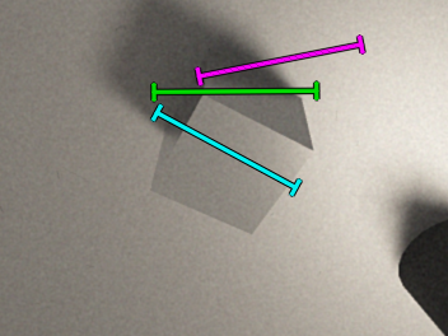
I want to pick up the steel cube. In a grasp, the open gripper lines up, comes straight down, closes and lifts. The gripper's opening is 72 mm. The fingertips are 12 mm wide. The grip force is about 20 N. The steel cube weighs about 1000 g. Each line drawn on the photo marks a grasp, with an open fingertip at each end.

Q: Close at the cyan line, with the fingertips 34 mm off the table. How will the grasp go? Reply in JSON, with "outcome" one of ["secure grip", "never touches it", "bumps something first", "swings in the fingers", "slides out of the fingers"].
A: {"outcome": "secure grip"}
